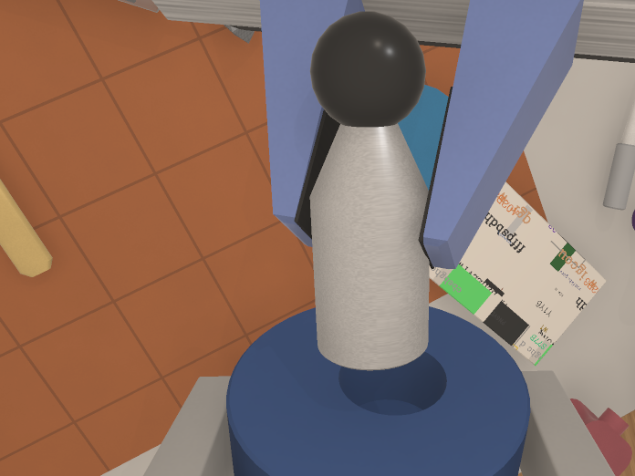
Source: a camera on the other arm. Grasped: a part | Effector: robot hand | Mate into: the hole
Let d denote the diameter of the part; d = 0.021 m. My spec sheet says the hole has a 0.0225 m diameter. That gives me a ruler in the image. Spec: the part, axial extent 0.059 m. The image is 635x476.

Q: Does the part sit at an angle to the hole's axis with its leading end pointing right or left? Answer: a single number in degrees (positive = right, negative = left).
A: +3.1

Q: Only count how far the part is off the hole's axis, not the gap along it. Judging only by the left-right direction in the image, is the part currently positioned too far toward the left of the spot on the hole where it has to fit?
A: Yes

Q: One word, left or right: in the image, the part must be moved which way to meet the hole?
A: right

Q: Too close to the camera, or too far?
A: Too close.

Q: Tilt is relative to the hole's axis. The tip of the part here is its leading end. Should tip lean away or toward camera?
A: away

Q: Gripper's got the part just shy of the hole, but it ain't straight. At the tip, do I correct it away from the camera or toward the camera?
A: Away

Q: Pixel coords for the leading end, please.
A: (373, 343)

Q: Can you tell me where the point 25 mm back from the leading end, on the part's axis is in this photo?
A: (370, 217)

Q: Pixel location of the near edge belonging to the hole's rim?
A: (391, 415)

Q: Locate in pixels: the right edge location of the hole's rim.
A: (446, 379)

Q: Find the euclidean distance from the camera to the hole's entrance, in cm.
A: 13.1 cm

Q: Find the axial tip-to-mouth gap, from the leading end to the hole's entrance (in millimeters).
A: 12.4

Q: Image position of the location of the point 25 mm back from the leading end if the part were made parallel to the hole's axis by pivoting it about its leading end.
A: (377, 226)

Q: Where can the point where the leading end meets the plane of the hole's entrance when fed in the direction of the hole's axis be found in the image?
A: (371, 392)

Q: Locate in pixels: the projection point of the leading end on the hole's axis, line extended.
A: (395, 328)
